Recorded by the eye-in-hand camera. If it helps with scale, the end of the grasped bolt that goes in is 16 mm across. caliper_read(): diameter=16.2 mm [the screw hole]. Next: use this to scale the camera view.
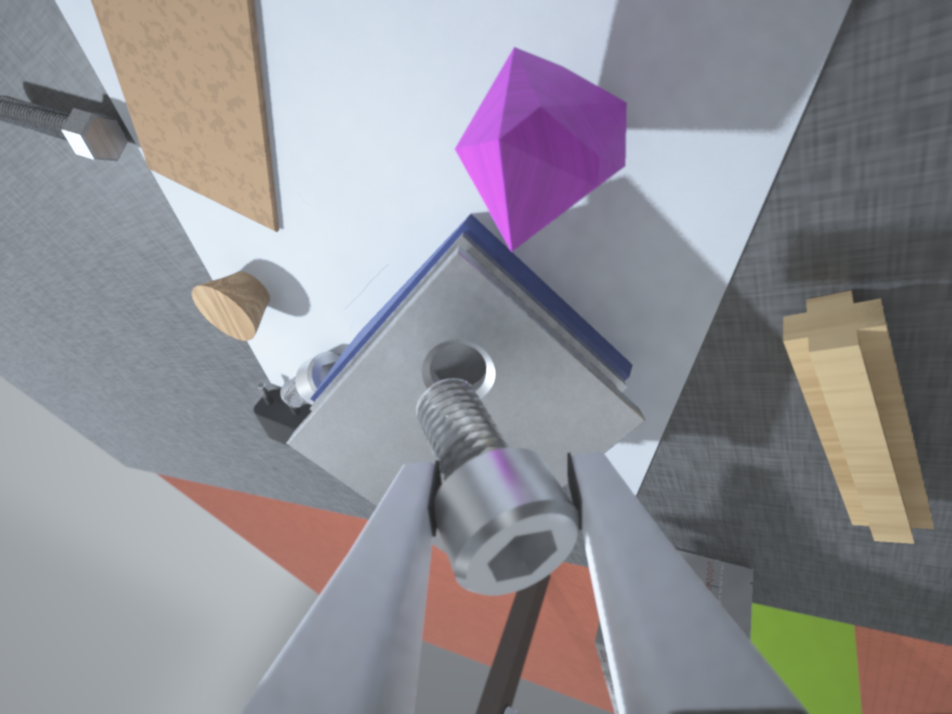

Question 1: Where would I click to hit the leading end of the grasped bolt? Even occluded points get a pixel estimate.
[446, 403]

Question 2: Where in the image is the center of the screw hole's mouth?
[458, 373]

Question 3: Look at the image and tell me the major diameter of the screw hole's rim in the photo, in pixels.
58

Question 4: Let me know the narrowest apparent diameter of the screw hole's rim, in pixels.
52

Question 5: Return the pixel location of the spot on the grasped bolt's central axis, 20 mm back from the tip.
[474, 459]

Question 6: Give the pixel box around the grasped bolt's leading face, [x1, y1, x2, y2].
[417, 379, 473, 425]

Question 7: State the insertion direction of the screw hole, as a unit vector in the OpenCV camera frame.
[0.03, -0.40, 0.92]

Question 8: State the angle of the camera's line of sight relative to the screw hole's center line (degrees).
26

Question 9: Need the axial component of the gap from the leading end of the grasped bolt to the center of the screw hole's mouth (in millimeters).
17

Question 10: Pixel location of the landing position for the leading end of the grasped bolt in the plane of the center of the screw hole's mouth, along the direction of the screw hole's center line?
[451, 374]

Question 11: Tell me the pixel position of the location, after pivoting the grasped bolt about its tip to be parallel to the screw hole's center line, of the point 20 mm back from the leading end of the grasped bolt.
[437, 449]

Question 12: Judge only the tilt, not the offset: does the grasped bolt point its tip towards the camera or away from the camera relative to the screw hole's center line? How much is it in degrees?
8° towards

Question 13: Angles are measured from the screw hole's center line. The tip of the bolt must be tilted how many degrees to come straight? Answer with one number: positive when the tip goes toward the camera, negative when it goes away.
-8°

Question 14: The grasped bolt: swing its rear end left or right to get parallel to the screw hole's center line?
Left

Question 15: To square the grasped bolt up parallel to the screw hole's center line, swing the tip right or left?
Right

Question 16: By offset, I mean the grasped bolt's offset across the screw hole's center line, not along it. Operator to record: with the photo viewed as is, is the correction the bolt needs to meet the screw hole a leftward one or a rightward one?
Rightward

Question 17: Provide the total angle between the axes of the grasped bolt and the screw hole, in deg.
25
